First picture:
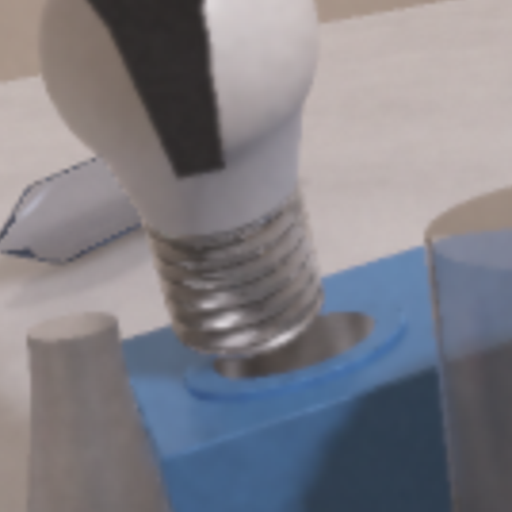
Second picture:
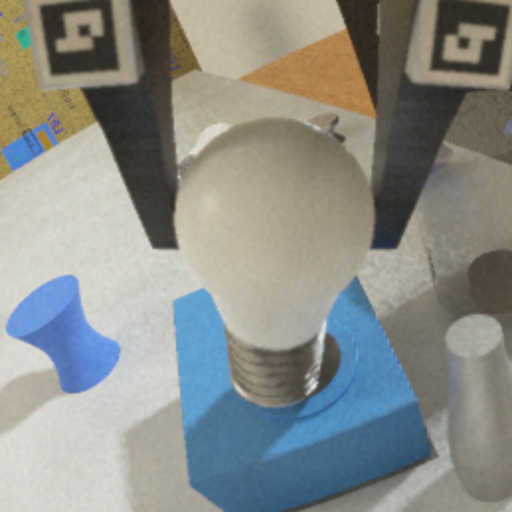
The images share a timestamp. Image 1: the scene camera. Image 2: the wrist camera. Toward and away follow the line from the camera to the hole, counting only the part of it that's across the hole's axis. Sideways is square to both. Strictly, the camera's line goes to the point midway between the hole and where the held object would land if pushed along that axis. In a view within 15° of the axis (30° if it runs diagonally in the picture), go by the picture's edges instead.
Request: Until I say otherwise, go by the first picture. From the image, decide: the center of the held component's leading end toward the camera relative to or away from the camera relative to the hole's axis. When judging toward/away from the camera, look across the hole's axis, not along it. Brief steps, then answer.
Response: The first picture: leading end at [250, 312], hole at [294, 344]
The second picture: leading end at [274, 373], hole at [296, 363]
Let g be the gap along the axis, d the offset away from the first picture's camera, and s the offset to the right in the first picture
s ≈ -5.5 mm
In the first picture it looks 7.1 mm out along the axis: 0.95 g + 0.3 d = 7.1
In the second picture it looks -6.8 mm across the axis (right is positive): -0.96 d + 0.27 s = -6.8
Solving: g = 5.7 mm, d = 5.5 mm
So: Away

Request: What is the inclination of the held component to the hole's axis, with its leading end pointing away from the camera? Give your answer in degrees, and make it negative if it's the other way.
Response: 20
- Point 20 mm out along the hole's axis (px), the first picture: [264, 229]
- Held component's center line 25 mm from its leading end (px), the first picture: [218, 190]
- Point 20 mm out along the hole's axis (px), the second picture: [273, 322]
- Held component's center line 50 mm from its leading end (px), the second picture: [274, 229]
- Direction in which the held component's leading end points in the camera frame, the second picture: [0.00, 0.79, 0.61]
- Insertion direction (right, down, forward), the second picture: [0.35, 0.71, 0.61]
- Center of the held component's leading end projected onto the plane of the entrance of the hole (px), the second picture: [281, 383]
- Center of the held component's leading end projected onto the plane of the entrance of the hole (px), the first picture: [258, 344]
